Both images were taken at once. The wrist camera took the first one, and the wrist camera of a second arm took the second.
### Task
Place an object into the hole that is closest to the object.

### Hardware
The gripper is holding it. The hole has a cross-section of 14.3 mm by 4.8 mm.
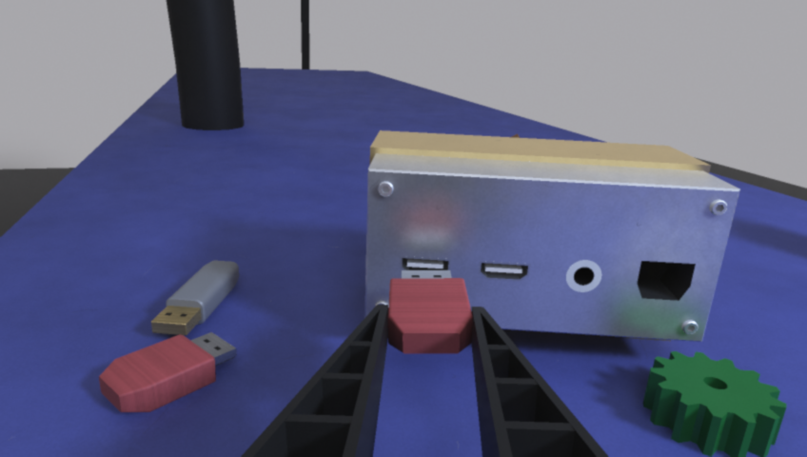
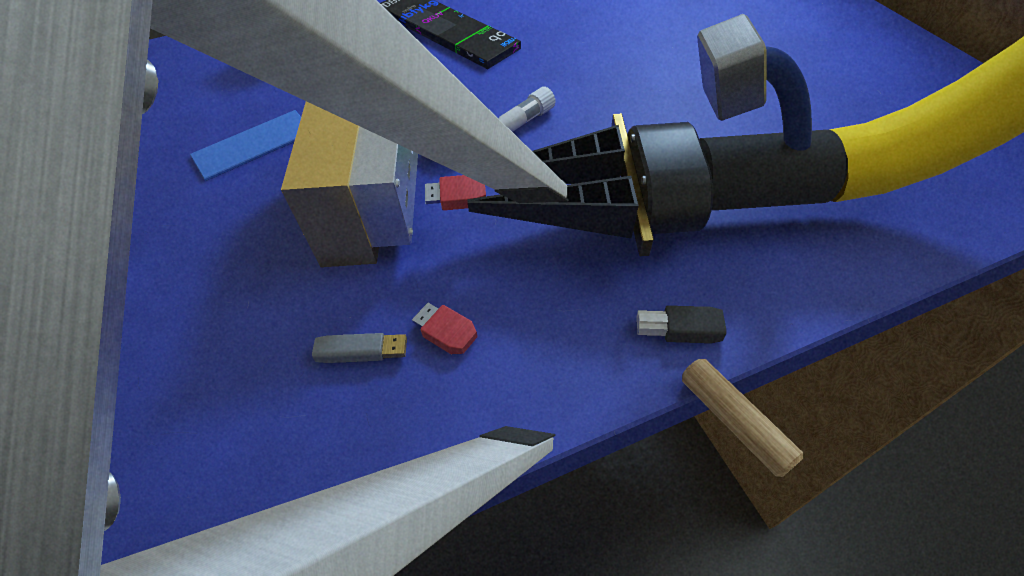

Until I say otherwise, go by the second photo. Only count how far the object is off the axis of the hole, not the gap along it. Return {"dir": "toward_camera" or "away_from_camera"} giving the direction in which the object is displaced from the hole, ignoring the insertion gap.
{"dir": "toward_camera"}
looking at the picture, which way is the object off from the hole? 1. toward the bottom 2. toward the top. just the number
2
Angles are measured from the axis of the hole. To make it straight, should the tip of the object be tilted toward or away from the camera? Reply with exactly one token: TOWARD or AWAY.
AWAY
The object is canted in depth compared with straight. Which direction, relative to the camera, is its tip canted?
Toward the camera
